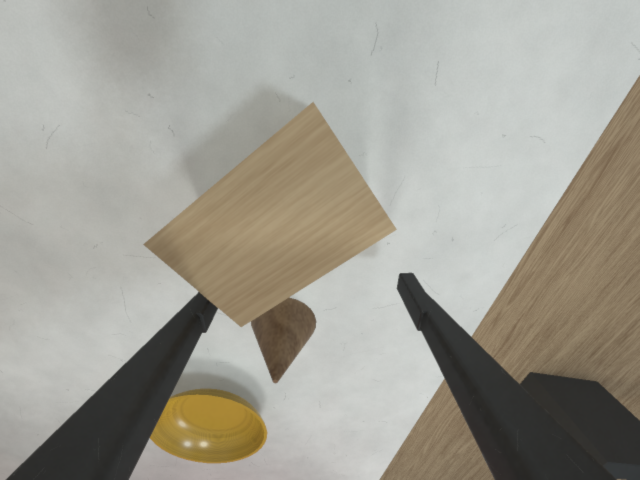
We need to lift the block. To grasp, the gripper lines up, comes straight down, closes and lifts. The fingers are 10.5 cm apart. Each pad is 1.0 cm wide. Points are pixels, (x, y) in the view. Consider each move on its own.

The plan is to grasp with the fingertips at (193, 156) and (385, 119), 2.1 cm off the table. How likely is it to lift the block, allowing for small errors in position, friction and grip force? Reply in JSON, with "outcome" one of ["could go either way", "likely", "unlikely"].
{"outcome": "unlikely"}

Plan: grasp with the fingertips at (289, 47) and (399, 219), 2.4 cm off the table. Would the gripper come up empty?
Yes

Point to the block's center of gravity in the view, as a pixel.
(278, 213)

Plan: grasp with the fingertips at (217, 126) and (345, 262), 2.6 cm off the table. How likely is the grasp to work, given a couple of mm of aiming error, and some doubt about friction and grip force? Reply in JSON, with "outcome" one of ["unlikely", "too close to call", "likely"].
{"outcome": "likely"}

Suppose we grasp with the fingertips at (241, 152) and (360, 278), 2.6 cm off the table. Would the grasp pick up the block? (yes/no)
yes

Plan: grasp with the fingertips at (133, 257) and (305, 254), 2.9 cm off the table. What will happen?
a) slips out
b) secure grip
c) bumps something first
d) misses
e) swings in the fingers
c

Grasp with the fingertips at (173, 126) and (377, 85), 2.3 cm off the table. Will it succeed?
No.

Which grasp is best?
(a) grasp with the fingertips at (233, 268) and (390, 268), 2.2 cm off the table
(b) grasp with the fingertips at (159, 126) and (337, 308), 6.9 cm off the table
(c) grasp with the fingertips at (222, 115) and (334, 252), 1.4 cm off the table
(c)

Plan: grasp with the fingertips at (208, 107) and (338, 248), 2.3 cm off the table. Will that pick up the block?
Yes.

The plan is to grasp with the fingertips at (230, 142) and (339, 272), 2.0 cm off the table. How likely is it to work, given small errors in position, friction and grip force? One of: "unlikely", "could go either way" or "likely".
likely

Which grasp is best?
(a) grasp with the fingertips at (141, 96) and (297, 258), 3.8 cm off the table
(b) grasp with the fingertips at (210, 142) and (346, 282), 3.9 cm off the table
(b)
